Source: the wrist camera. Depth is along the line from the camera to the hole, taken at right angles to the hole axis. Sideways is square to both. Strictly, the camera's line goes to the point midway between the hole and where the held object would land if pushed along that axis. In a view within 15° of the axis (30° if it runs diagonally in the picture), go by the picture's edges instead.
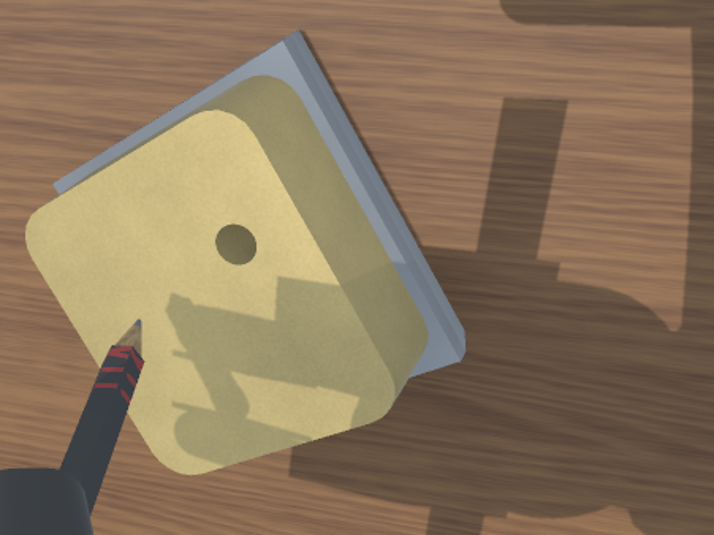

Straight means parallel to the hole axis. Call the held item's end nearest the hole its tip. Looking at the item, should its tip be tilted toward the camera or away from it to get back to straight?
toward
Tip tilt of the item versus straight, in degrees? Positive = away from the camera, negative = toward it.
+8°
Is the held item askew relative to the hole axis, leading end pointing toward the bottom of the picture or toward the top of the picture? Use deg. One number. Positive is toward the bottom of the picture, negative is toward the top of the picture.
-14
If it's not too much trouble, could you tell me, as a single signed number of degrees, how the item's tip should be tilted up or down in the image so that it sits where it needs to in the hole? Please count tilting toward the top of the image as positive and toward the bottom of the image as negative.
-14°
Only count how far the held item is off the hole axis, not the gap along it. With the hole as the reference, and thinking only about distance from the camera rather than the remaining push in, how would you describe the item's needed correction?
Closer to the camera
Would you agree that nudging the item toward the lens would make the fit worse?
No
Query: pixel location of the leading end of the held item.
[139, 320]
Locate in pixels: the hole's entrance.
[235, 244]
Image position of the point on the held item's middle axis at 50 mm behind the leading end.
[86, 460]
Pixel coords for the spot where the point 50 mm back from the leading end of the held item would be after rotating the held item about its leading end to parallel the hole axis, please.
[15, 437]
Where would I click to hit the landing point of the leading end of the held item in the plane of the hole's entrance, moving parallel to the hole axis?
[184, 277]
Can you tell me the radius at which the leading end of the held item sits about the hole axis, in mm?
15.9 mm
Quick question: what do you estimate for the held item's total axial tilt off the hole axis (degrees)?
16°
